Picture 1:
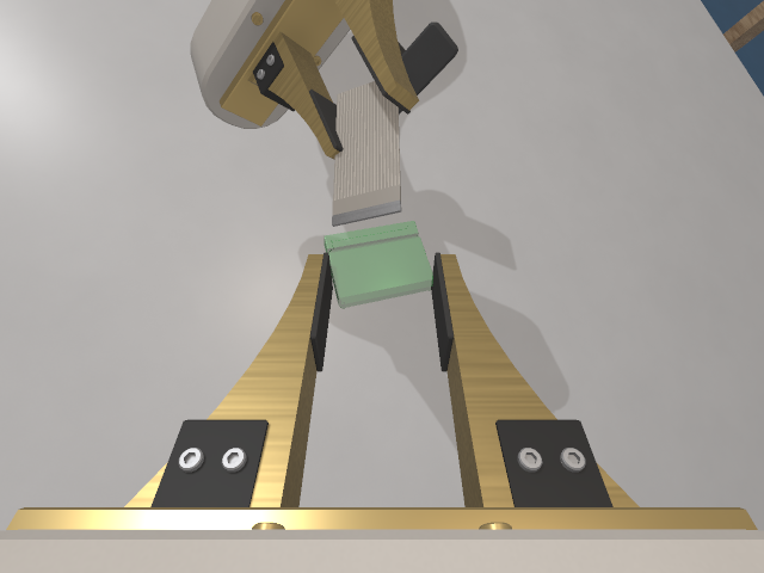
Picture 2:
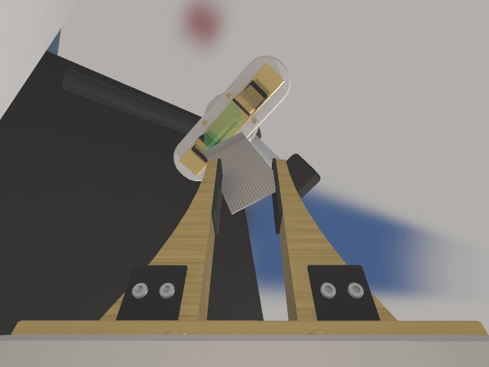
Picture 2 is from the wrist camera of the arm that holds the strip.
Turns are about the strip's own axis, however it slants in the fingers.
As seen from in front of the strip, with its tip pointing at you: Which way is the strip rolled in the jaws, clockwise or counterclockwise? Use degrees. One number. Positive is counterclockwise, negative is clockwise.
-19.8
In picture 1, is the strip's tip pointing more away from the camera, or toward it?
toward
